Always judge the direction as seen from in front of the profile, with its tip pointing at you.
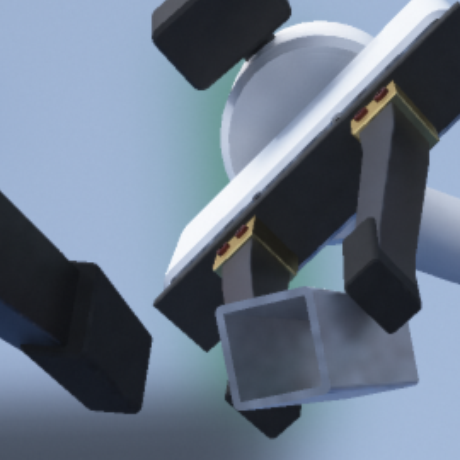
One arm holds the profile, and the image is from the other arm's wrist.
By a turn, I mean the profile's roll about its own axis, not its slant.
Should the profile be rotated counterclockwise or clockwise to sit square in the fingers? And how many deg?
29° counterclockwise
